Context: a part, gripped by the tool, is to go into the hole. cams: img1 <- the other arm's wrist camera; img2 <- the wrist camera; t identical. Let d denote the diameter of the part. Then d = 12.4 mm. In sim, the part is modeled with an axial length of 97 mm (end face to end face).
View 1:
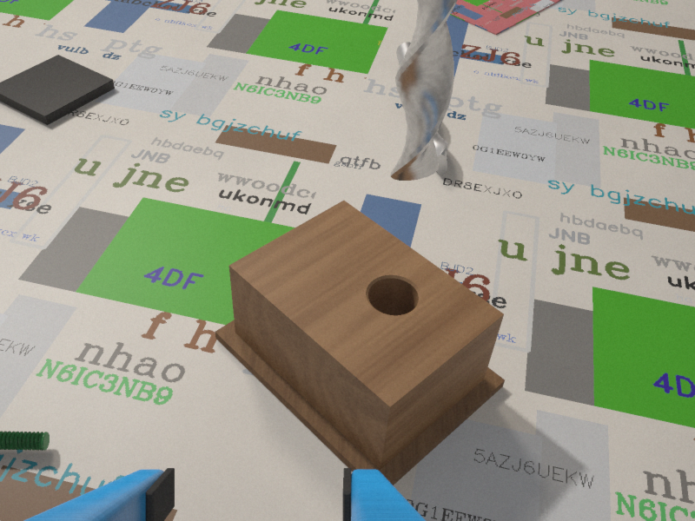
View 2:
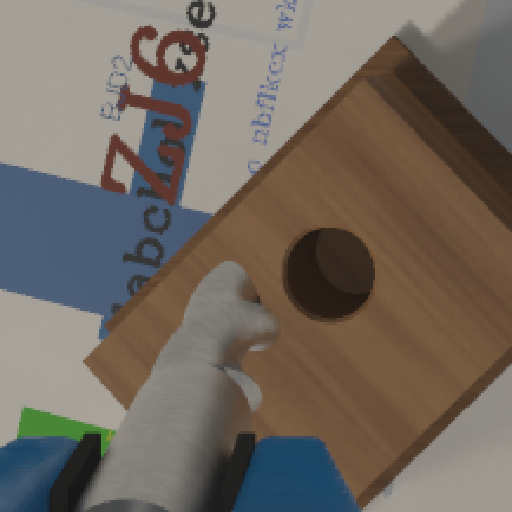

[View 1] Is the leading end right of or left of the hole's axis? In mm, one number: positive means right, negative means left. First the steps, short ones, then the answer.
Leading end at (414, 171), hole at (393, 294)
Gap along the axis ≈ 38.9 mm
Pushed straight in, it lands at (398, 282)
Its miss has a component of 3.2 px right
Scale that way ≈ 3.61 px/mm
Offset = 3.2 / 3.61 = 0.9 mm
Answer: +0.9

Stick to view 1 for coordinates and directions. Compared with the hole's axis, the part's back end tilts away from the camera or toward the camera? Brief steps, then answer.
Leading end at (414, 171)
30 mm back along its center line: (425, 70)
If it were straight, that would be at (430, 57)
The difference has a component of 11.0 px toward the camera
At about 2.35 px/mm, that's 11.0 / 2.35 = 4.7 mm
Its back end leans asin(4.7 / 30) = 9° that way, so its leading end points away from the camera
Answer: toward

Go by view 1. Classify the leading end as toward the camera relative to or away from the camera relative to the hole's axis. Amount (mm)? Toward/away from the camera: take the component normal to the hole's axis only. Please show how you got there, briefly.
View 1: leading end at (414, 171), hole at (393, 294)
View 2: leading end at (239, 305), hole at (329, 273)
Let g be the gap along the axis, d the offset away from view 1's camera, and s the offset to the right in view 1
s ≈ 0.9 mm
In view 1 it looks 30.2 mm out along the axis: 0.69 g + 0.73 d = 30.2
In view 2 it looks -4.1 mm across the axis (down is positive): -0.72 d - 0.69 s = -4.1
Solving: g = 38.7 mm, d = 4.8 mm
Answer: away, 4.8 mm
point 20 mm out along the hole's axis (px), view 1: (401, 241)
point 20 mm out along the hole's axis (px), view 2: (303, 294)
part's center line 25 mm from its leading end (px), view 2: (220, 351)
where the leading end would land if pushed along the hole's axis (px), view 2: (300, 262)
